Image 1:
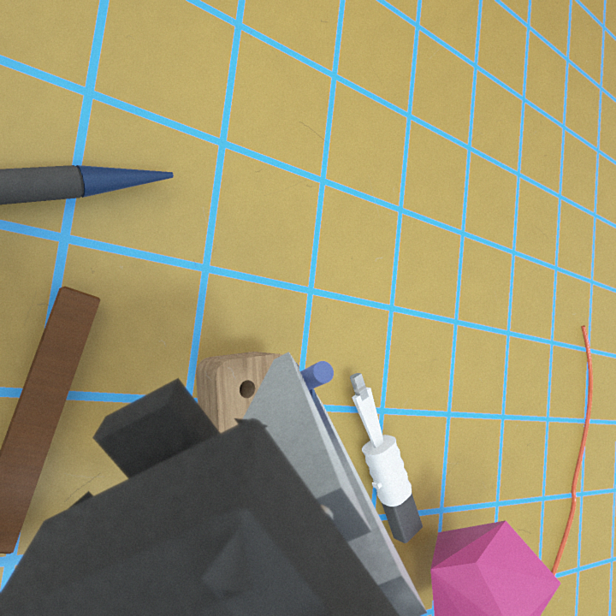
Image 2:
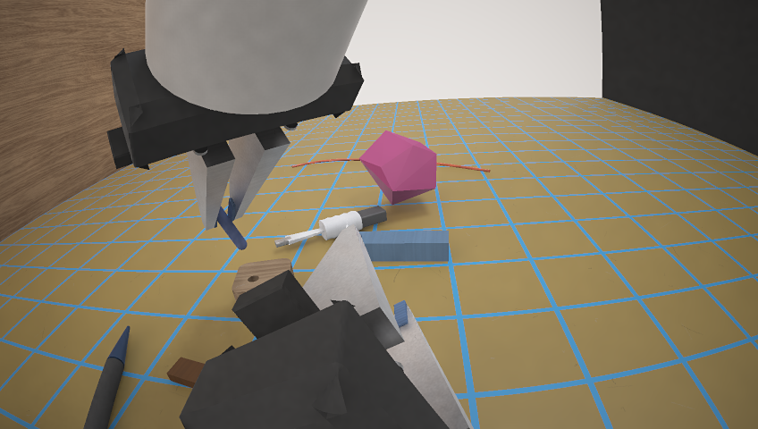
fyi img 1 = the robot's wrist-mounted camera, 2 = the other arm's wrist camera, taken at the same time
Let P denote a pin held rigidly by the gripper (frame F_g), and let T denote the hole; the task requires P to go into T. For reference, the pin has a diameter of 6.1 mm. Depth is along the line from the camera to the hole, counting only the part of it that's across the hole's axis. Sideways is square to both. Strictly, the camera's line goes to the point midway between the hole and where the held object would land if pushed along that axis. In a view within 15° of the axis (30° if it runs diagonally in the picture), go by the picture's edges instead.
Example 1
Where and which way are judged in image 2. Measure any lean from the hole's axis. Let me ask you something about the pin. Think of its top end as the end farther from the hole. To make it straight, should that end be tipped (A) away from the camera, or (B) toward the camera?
A

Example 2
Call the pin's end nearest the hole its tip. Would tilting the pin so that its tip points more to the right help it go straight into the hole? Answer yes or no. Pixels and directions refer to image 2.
no

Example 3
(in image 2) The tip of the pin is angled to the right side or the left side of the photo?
It is angled to the right side.
